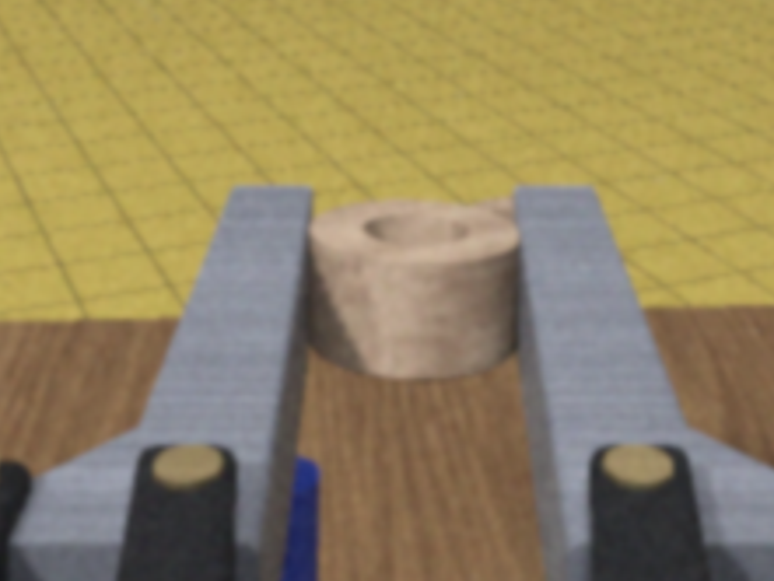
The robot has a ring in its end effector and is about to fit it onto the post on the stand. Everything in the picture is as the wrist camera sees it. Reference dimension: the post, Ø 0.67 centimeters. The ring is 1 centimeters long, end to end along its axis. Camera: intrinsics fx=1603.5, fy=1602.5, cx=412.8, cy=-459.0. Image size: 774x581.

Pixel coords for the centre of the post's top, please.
(283, 473)

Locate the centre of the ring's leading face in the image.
(411, 340)

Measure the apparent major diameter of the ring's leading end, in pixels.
212 px

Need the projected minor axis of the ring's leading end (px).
77 px

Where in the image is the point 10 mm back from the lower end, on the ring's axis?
(415, 229)

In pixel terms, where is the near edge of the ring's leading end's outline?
(415, 382)

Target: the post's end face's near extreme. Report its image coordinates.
(281, 494)

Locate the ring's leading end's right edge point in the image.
(517, 343)

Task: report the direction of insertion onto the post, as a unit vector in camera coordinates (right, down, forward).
[-0.01, 1.00, -0.04]

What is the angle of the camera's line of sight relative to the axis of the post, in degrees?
62°

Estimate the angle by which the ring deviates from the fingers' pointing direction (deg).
97°

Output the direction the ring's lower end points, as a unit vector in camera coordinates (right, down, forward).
[-0.04, 0.99, -0.13]

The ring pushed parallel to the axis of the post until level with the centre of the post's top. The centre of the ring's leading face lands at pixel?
(410, 431)

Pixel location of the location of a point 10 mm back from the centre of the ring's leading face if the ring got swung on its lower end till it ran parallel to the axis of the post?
(412, 232)

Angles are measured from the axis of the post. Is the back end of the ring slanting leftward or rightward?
It slants rightward.

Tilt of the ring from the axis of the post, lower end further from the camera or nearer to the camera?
nearer

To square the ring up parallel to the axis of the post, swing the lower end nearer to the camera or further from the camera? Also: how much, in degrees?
further, 5°

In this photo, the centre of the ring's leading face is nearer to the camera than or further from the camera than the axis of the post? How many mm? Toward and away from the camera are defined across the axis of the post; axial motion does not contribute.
further, 7 mm

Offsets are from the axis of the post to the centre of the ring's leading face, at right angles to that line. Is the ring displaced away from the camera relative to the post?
Yes
